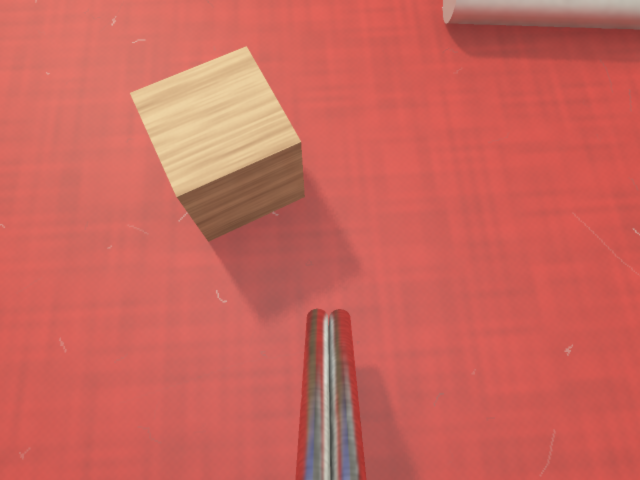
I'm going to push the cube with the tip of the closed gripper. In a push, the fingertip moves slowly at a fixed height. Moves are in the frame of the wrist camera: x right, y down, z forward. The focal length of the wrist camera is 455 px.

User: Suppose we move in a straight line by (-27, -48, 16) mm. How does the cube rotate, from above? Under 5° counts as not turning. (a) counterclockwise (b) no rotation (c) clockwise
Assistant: b
